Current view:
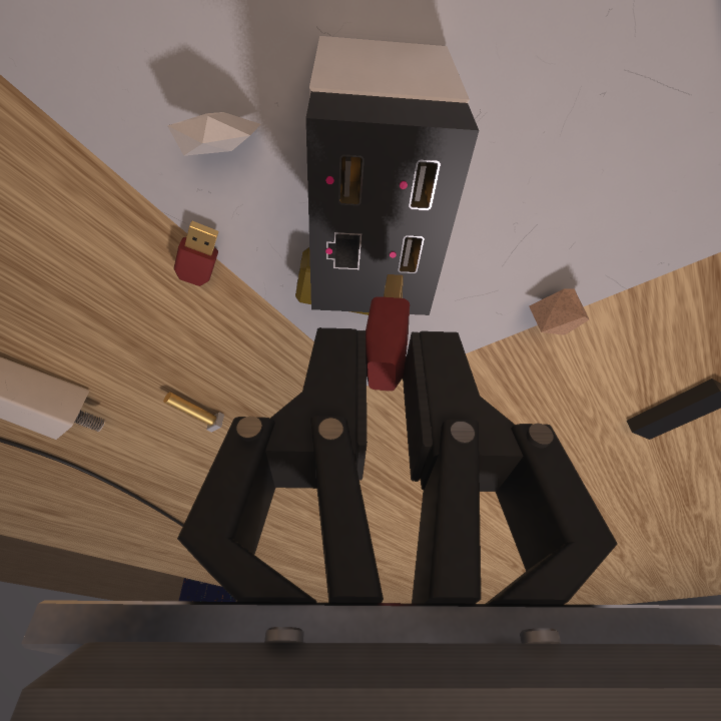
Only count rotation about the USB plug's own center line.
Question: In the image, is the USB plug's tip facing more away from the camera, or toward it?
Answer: away
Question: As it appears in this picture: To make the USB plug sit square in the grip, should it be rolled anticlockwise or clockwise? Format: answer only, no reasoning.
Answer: clockwise
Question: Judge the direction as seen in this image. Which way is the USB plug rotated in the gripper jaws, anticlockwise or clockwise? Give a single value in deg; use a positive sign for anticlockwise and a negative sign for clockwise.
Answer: 6
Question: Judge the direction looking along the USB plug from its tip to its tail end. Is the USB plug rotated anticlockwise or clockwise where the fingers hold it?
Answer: clockwise
